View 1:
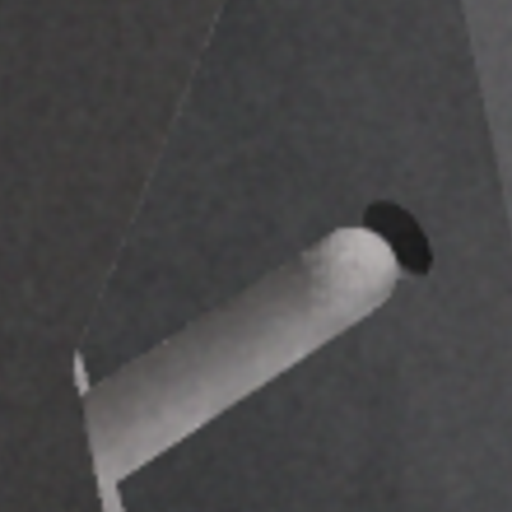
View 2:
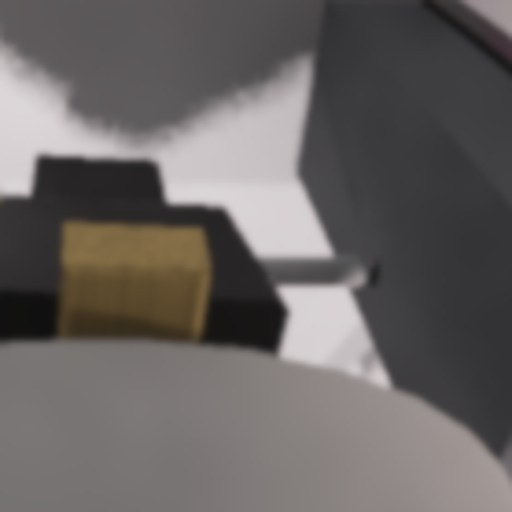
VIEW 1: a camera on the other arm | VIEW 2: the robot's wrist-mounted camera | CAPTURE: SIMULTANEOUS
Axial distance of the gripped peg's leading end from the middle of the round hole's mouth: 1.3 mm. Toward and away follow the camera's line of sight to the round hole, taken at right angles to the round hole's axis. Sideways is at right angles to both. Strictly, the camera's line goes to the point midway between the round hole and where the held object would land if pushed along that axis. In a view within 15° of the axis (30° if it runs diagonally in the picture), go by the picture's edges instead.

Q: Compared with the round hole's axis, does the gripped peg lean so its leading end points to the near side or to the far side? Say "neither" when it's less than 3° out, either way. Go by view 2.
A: neither
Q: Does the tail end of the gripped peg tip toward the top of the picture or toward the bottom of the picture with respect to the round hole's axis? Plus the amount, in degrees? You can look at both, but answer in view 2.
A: 0°
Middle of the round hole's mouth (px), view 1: (397, 240)
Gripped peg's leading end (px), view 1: (382, 251)
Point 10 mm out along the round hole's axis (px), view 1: (278, 318)
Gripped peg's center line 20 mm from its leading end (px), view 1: (136, 413)
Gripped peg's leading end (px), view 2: (366, 271)
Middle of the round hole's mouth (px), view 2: (373, 272)
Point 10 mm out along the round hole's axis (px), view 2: (318, 271)
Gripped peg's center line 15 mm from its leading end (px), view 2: (282, 271)
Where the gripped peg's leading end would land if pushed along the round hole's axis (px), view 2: (373, 271)
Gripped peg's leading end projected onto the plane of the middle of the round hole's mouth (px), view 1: (397, 241)
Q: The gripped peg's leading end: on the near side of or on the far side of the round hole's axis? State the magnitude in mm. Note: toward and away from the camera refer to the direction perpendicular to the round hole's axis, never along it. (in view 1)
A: 0.0 mm
